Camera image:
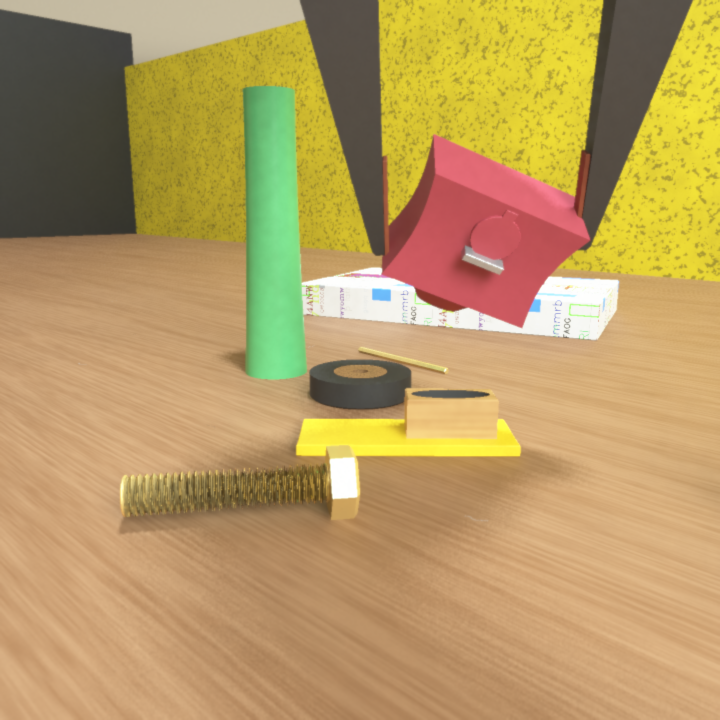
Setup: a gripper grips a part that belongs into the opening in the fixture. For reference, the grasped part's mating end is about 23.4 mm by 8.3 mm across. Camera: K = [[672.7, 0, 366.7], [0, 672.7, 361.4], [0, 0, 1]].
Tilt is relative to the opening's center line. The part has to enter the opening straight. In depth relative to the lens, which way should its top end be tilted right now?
Away from the lens

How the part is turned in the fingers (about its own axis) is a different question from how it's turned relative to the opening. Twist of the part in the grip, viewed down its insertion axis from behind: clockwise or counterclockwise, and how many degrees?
Clockwise 2°

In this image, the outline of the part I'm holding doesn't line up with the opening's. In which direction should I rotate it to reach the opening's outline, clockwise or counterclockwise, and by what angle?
Clockwise, 3°.

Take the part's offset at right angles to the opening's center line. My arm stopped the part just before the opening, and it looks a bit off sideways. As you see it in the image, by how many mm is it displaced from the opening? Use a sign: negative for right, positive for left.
+5.1 mm

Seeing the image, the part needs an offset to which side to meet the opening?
The right

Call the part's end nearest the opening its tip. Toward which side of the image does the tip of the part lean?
Left

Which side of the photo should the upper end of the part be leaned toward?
The left.

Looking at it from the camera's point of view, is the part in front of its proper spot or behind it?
front

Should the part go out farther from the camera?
Yes

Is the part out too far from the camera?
No
